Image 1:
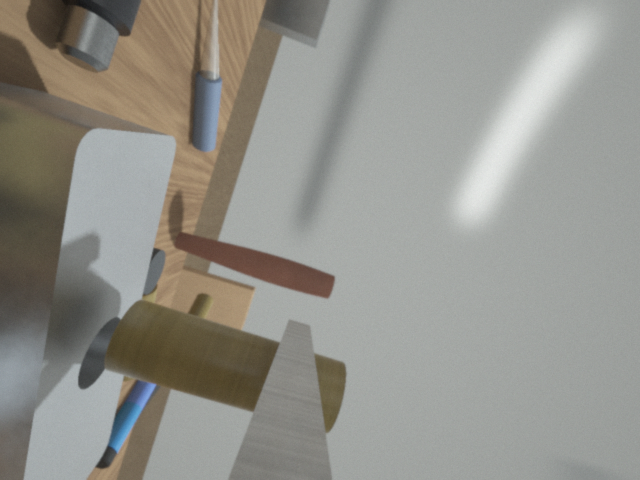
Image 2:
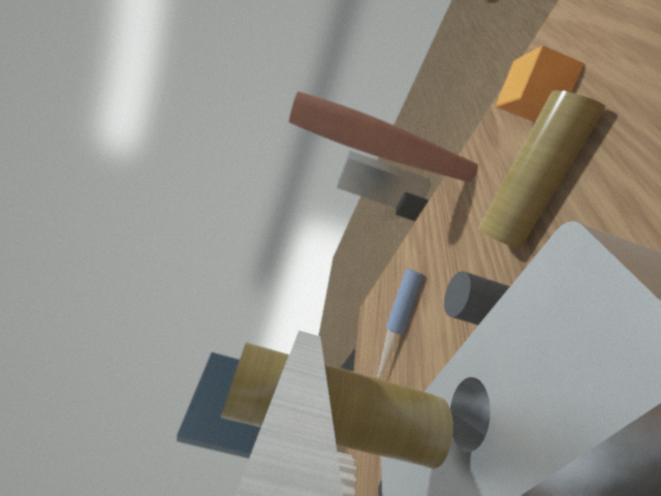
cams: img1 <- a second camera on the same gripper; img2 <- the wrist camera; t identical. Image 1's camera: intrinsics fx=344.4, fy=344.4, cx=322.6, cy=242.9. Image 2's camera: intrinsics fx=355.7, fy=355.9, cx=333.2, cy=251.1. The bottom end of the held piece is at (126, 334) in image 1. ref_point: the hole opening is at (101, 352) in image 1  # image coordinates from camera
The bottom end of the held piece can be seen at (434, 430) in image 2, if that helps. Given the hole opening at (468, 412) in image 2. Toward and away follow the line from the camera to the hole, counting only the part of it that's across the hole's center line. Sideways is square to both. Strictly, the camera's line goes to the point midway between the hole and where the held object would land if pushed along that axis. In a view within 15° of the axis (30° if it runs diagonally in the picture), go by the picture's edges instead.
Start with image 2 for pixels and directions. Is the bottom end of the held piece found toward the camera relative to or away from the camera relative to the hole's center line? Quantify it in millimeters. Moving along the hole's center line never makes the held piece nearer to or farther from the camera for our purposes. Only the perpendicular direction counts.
6.5 mm away
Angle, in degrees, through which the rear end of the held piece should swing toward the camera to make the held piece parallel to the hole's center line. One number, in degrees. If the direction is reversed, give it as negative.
-1
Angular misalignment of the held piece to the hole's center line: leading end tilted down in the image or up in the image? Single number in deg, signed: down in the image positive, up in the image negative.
0
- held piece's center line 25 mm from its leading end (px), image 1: (212, 359)
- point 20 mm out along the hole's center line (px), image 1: (169, 370)
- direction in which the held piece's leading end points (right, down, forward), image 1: [-0.94, -0.33, -0.11]
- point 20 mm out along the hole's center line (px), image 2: (406, 395)
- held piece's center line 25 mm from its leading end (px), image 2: (358, 410)
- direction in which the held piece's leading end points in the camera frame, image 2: [0.94, 0.31, 0.15]
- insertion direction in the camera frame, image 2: [0.95, 0.30, 0.13]
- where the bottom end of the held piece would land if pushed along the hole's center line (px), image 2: (453, 435)
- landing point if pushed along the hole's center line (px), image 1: (103, 327)
